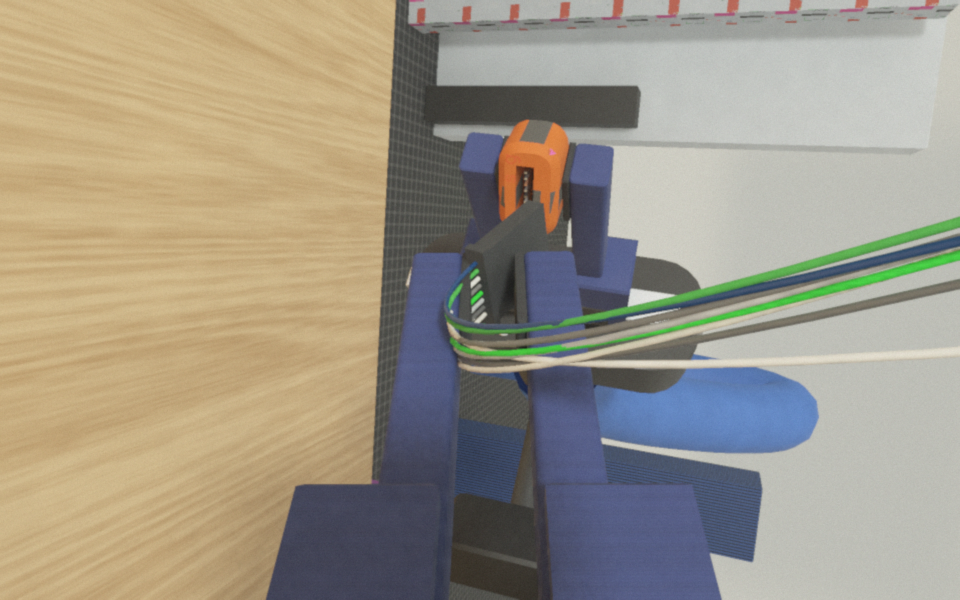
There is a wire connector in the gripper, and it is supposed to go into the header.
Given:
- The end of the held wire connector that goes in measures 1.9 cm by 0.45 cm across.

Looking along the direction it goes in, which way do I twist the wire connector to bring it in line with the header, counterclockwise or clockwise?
Twist it 9° clockwise.
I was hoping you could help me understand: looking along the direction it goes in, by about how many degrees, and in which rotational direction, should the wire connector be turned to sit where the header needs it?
9° clockwise
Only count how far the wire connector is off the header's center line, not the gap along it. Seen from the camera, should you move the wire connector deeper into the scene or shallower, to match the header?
Deeper
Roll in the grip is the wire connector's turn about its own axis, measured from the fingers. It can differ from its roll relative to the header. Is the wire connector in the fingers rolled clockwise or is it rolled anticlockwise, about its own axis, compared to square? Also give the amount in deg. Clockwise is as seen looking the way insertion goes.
9° anticlockwise
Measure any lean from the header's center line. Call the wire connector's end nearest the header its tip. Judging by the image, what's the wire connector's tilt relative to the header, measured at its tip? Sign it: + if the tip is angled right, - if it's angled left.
20°
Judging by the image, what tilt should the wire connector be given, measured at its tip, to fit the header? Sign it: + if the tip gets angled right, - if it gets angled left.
-20°
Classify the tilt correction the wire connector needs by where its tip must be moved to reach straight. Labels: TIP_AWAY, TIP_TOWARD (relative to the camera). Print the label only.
TIP_AWAY
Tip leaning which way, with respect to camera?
Toward the camera.
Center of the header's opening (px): [524, 196]
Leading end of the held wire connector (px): [540, 235]
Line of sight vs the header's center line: 34°
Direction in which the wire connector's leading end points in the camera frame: [0.59, -0.54, 0.60]
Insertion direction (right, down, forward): [0.27, -0.64, 0.72]
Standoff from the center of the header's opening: 30.7 mm
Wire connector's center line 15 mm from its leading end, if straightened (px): [527, 272]
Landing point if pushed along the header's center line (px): [562, 173]
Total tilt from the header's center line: 21°
